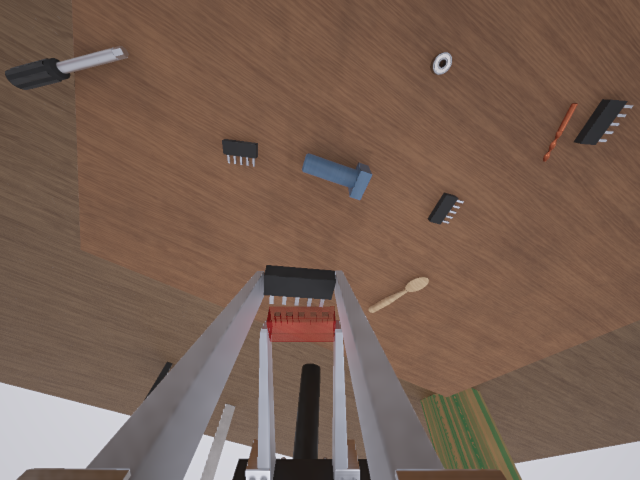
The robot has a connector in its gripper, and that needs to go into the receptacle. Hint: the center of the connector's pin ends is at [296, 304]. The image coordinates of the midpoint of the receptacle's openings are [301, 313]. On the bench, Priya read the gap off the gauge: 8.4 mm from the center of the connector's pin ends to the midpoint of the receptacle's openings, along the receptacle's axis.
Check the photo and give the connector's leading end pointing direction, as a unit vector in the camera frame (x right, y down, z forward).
[-0.13, 0.82, 0.56]
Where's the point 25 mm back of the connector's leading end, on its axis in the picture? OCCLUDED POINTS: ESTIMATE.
[300, 276]
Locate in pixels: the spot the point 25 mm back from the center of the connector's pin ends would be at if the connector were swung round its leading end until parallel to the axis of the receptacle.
[294, 275]
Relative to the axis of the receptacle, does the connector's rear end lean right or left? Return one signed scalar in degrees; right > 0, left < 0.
8
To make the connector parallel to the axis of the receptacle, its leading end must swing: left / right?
Right
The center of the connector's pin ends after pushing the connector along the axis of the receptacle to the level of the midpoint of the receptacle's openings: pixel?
[297, 312]
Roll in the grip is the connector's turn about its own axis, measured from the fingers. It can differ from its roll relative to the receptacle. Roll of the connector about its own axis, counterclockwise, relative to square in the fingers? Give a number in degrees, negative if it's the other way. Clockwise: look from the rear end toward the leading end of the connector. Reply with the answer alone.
2
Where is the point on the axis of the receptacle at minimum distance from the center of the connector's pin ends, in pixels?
[300, 305]
